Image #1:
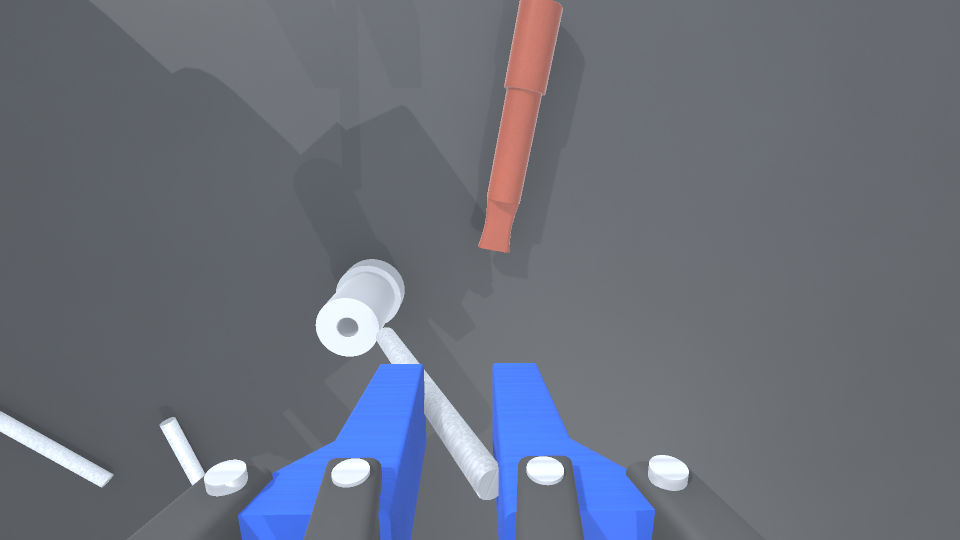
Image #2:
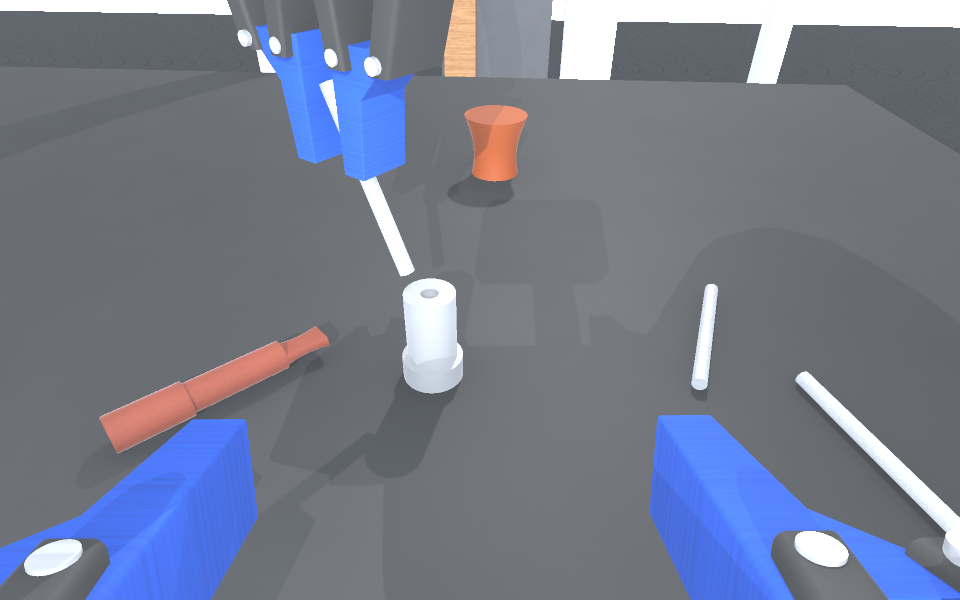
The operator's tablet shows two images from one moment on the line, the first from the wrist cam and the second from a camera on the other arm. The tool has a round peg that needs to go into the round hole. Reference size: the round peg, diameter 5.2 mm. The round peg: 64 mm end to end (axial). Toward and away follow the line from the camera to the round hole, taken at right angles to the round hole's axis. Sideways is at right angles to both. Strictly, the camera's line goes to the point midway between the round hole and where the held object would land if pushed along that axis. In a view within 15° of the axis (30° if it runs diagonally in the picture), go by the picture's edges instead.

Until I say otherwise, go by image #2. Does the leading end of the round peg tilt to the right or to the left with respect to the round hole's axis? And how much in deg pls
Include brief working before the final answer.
Leading end at (407, 272)
50 mm back along its center line: (345, 126)
If it were straight, that would be at (395, 125)
The difference has a component of 53.0 px to the left
At about 3.42 px/mm, that's 53.0 / 3.42 = 15.5 mm
Its rear end leans asin(15.5 / 50) = 18° that way, so its leading end points to the right
=> right, 18 degrees
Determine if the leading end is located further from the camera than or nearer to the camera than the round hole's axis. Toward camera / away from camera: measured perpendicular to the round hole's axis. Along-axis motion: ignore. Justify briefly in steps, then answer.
Image #2: leading end at (407, 272), round hole at (429, 293)
Image #1: leading end at (385, 336), round hole at (347, 327)
Let g be the gap along the axis, d the offset away from image #2's camera, and s the offset to the right in image #2
s ≈ -6.8 mm
In image #2 it looks 7.1 mm out along the axis: 0.82 g + 0.57 d + 0.01 s = 7.1
In image #1 it looks 9.8 mm across the axis (right is positive): 0.98 d - 0.18 s = 9.8
Solving: g = 2.7 mm, d = 8.8 mm
=> further
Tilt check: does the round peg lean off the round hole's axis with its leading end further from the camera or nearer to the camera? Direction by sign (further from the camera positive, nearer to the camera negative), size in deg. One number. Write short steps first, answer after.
If it were straight, the round peg would be seen about 58° from end-on
It's seen about 76° from end-on
Its rear end leans 76 - 58 = 18° further from the camera, so its leading end points nearer to the camera
=> -18
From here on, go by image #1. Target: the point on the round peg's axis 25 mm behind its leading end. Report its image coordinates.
(413, 375)
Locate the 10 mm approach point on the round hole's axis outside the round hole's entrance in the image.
(337, 343)
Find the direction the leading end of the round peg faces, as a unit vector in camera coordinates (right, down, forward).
[-0.43, -0.23, 0.87]
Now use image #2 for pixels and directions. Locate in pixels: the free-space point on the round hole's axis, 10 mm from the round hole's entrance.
(428, 267)
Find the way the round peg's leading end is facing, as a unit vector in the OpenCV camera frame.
[0.34, 0.88, 0.33]
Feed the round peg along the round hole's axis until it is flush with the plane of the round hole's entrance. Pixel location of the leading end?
(408, 279)
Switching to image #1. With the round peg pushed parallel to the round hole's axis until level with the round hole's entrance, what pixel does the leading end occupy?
(387, 332)
